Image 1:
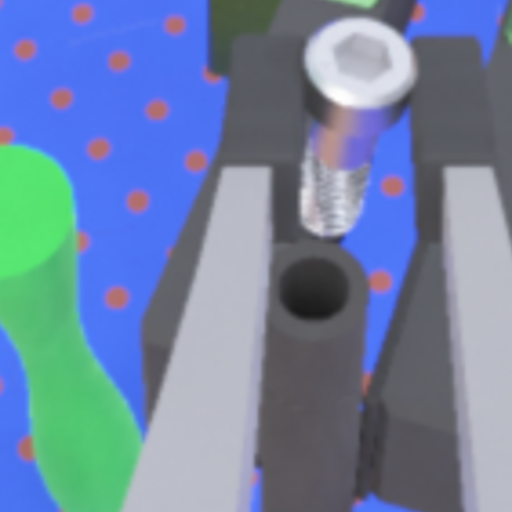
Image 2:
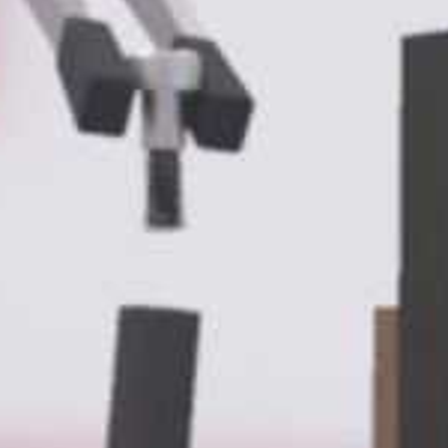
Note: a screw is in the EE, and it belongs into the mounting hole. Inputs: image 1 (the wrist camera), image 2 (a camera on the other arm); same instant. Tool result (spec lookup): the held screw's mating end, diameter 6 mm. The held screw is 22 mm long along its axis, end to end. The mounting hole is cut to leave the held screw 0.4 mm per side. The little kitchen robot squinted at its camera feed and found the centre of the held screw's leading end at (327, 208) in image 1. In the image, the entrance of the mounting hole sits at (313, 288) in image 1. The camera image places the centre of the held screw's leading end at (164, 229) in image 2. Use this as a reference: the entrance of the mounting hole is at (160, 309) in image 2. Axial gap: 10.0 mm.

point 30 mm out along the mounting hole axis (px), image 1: (320, 98)
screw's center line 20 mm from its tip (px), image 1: (358, 73)
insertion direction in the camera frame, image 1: [-0.03, 0.71, 0.70]
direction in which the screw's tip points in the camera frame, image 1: [-0.14, 0.72, 0.68]
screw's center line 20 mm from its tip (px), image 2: (162, 70)
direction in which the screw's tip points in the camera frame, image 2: [0.01, 1.00, -0.04]
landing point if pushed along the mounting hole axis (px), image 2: (157, 310)
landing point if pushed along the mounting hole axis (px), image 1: (325, 267)
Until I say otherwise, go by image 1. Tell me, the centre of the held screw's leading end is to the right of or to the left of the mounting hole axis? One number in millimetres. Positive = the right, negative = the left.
1.0
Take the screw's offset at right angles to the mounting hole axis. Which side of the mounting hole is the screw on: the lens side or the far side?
the far side
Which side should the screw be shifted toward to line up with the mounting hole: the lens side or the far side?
the lens side
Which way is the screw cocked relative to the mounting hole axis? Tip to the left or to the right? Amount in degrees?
left, 6°
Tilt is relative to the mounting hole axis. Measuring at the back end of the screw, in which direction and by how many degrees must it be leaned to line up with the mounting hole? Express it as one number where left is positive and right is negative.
+6°
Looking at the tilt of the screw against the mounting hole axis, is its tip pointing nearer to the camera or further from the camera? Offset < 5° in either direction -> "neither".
neither
